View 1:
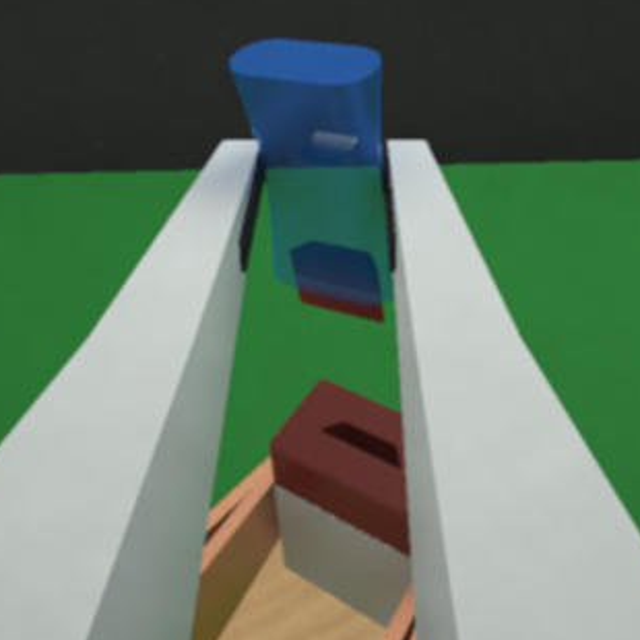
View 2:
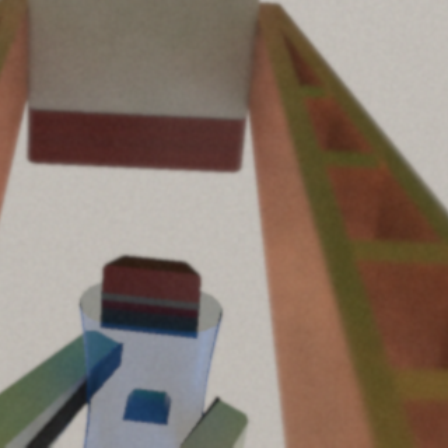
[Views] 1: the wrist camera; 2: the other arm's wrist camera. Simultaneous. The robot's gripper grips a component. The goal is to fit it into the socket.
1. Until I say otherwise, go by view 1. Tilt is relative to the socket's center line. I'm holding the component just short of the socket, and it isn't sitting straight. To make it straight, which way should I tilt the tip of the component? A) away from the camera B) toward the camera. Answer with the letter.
B
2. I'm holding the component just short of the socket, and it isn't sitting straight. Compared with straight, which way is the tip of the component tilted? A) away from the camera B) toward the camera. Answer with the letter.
A
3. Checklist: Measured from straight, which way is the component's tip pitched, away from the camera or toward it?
The tip is pitched 5° away from the camera.
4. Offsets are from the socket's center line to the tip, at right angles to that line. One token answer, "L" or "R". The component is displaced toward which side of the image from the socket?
L
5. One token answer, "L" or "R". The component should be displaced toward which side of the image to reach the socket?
R
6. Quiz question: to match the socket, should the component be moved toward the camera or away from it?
Toward it
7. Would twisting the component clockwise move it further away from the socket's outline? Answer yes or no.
No
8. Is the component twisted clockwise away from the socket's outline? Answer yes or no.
No
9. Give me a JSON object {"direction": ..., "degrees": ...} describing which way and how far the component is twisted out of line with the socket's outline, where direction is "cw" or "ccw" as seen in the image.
{"direction": "ccw", "degrees": 7}
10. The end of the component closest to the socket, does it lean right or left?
It leans right.
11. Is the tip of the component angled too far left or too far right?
Too far right
